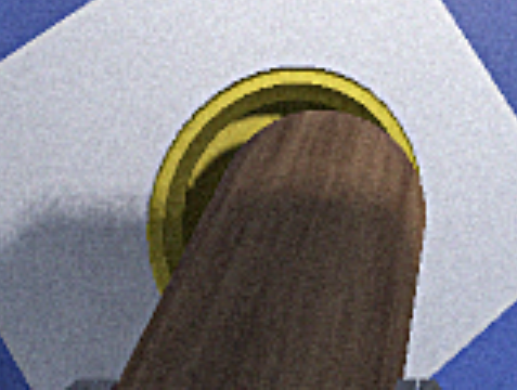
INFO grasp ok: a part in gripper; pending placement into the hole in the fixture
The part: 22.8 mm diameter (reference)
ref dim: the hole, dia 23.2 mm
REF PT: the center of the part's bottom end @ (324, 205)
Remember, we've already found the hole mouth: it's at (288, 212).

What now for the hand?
Tilt the part's tail end 13.0° right and 17.5° up in the image, pivoting on its tip. Shift the part 4 mm left and 1 mm down in the image. Then push it straight in.
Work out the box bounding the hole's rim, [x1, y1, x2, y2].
[182, 101, 391, 330]
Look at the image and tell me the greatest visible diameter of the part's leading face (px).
170
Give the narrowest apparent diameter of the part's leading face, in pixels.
169
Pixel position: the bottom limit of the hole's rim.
(282, 329)
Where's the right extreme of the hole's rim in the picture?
(391, 208)
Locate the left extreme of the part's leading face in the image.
(239, 199)
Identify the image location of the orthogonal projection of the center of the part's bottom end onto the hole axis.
(290, 218)
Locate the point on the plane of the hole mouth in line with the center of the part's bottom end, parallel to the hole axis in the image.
(321, 199)
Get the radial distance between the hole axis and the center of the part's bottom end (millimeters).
4
